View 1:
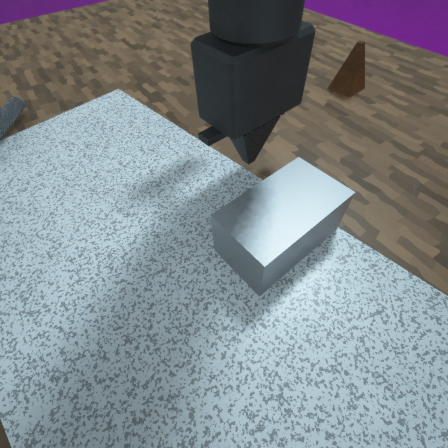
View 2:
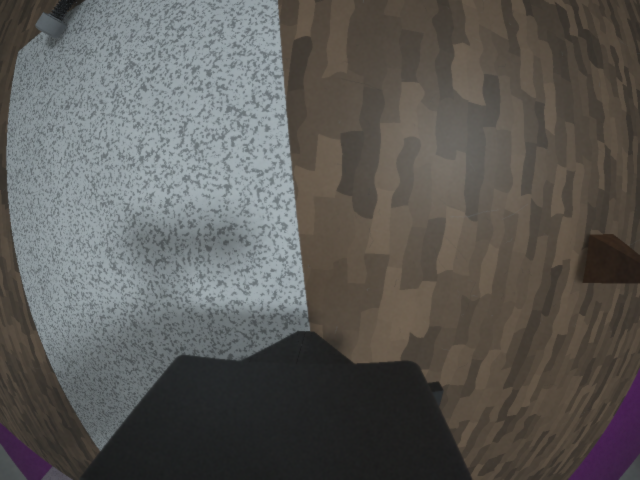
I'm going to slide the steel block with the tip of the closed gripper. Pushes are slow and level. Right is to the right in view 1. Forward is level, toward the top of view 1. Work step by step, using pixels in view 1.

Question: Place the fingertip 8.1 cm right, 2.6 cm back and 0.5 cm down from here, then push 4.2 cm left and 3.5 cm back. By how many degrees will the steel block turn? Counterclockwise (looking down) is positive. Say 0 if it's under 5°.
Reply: Center of mass: [280, 223]
Path: [344, 182] to [302, 215]
Looking along the push, its line passes 0.1 cm left of the center of mass.
That leaves almost no lever to turn it.
Answer: 0
